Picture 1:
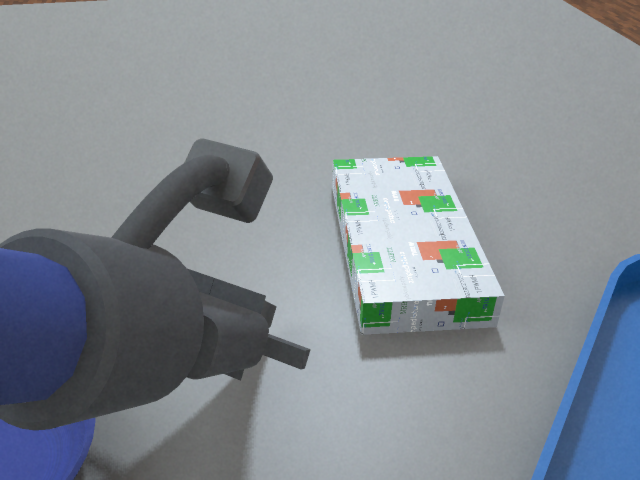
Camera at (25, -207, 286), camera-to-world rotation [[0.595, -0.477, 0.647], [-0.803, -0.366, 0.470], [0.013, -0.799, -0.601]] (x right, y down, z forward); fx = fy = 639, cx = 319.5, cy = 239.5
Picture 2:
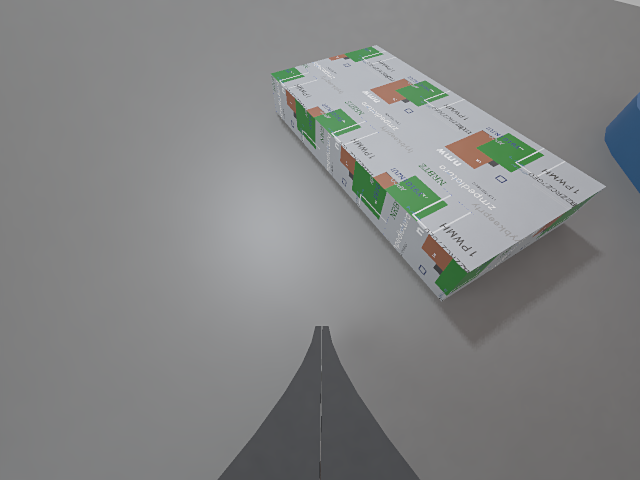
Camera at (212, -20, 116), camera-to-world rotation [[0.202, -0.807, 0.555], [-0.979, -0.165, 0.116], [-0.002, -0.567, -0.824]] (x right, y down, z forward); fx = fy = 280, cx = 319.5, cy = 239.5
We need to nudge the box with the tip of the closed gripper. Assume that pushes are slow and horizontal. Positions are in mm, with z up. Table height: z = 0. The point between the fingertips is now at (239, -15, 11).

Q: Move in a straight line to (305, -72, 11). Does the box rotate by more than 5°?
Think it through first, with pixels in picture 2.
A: The push goes from (321, 339) to (467, 224).
In picture 2, it goes mostly right.
The center of mass is at (400, 139).
The push's line passes below the center of mass.
Pushing right, below the center of mass, turns it counterclockwise.
Answer: Yes
